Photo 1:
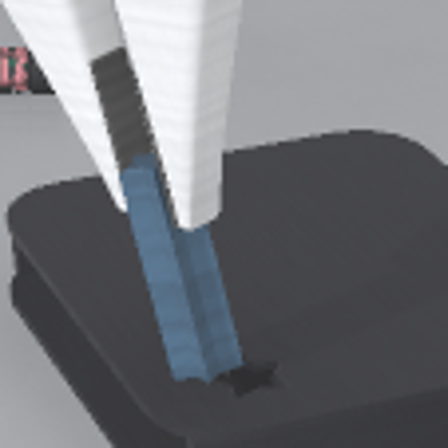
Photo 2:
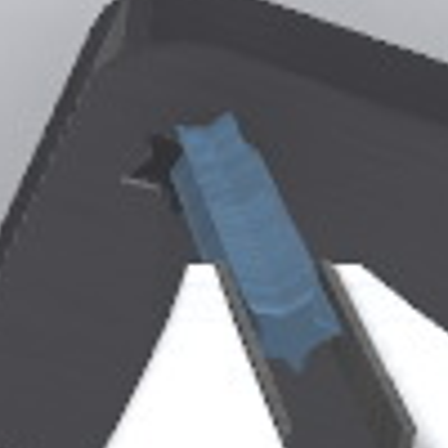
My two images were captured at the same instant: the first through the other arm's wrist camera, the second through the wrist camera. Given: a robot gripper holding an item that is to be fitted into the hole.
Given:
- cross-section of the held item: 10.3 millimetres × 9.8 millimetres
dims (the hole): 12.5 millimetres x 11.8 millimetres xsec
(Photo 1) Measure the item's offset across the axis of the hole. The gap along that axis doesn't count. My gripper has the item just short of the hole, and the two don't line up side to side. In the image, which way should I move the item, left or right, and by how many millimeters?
Right, 5.7 mm

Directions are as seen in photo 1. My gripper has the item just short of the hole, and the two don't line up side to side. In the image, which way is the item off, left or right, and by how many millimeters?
Left, 5.7 mm

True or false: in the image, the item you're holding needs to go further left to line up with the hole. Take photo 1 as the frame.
False

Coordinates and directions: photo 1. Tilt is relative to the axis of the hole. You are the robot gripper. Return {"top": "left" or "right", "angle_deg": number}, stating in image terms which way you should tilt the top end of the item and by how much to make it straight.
{"top": "right", "angle_deg": 14}

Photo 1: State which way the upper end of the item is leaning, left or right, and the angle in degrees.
Left, 14 degrees

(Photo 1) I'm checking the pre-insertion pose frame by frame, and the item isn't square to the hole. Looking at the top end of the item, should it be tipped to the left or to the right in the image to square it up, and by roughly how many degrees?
To the right, about 14°

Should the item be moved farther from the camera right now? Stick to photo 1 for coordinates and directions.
Yes

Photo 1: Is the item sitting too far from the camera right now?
No

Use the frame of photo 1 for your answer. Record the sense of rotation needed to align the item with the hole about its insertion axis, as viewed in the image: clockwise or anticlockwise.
clockwise

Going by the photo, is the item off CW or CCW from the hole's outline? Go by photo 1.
It's off 16° CCW.

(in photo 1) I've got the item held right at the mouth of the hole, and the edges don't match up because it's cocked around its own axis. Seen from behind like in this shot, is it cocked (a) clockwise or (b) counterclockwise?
b

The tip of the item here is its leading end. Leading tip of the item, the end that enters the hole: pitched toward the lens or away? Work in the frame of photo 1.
Toward the lens

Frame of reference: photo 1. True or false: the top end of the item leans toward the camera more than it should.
False
